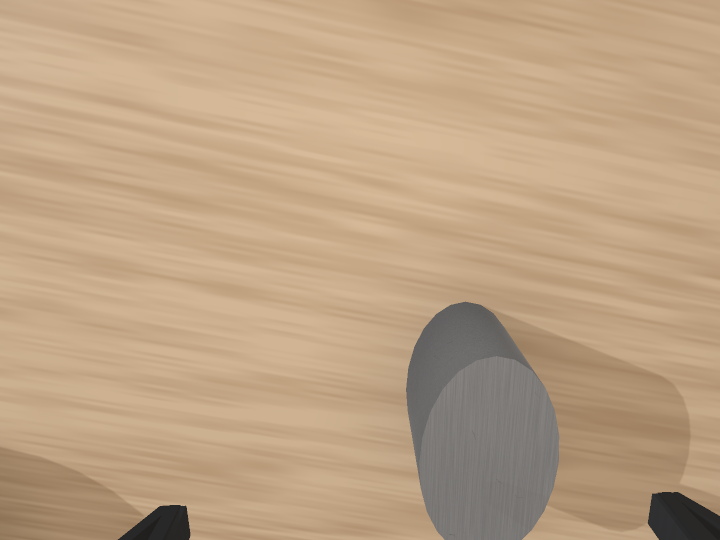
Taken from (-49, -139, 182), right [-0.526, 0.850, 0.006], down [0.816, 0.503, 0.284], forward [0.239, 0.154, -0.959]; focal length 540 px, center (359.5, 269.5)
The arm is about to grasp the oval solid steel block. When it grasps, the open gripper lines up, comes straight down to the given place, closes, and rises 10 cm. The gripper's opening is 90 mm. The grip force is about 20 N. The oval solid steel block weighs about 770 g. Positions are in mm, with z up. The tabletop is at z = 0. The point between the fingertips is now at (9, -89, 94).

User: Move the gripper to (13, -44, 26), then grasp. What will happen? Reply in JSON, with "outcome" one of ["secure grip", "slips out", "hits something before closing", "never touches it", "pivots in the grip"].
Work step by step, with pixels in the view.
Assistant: Open fingertips: (367, 436) and (639, 429)
Their height above the table: 26 mm
Way in: clear.
The fingers overlap it by 18 mm from their tips.
Width at the pads: 41 mm
Once gripped, the pads press on it head-on.
Weight: about 770 g
Center of mass: (473, 421), 2 mm horizontally from the middle of where it's gripped
The pads can hold that.
Answer: {"outcome": "secure grip"}

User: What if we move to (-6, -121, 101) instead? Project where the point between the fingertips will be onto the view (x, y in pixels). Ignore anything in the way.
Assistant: (315, 396)

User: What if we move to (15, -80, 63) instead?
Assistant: (420, 458)

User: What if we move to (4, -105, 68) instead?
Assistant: (361, 388)
